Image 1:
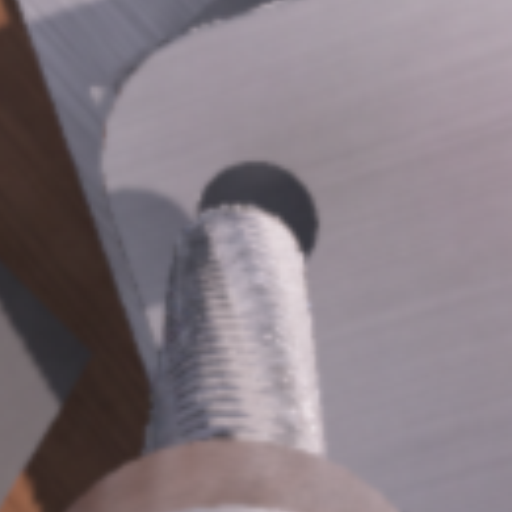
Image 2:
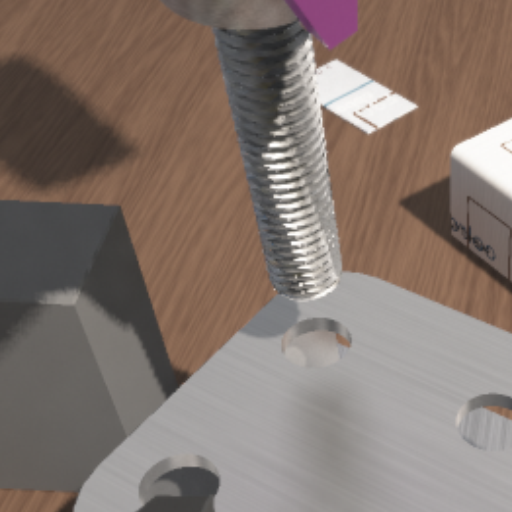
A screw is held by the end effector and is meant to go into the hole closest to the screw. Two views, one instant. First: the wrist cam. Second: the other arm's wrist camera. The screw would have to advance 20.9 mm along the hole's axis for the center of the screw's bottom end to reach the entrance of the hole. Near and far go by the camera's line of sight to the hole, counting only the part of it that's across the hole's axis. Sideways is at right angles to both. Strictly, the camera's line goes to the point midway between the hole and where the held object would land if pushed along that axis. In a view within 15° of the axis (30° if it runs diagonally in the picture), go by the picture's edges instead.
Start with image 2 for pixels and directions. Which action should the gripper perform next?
Tilt the screw's rear end 7.8° further from the camera, pivoting on its tip. Then slide it straight in.
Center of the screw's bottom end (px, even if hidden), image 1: [237, 268]
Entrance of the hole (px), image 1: [256, 223]
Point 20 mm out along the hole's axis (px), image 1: [238, 267]
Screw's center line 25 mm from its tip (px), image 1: [235, 359]
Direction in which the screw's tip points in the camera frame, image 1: [0.00, -0.11, 0.99]
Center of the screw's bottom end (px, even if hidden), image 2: [306, 274]
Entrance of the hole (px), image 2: [316, 342]
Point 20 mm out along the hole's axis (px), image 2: [306, 277]
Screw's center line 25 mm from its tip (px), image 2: [291, 190]
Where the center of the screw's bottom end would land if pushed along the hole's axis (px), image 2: [316, 342]
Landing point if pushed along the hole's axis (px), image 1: [255, 222]
